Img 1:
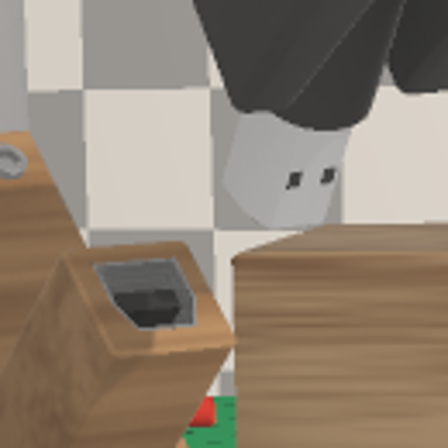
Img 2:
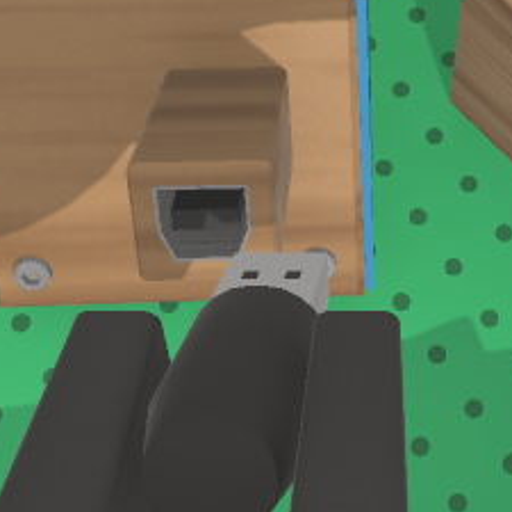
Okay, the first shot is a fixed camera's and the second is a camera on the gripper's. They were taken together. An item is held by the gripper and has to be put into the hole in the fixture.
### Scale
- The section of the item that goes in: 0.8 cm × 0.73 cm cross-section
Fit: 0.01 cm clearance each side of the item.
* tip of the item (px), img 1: (277, 204)
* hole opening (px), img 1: (150, 294)
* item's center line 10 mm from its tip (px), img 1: (303, 114)
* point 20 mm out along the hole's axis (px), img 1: (230, 146)
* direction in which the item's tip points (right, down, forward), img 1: [-0.23, 0.77, 0.59]
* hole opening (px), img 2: (203, 223)
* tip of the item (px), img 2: (283, 291)
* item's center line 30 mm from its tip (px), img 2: (214, 467)
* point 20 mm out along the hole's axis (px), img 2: (173, 344)
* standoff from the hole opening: 12.0 mm
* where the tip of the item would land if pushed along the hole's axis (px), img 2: (291, 223)
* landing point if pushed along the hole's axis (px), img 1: (228, 290)
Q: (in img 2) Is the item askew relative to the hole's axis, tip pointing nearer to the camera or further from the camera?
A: further
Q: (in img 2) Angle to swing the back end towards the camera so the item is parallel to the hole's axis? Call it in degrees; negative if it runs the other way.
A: -9.7
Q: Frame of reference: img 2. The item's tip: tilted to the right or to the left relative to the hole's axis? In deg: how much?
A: right, 6.4°
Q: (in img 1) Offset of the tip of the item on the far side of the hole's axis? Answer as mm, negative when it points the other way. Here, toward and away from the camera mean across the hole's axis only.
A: 5.7
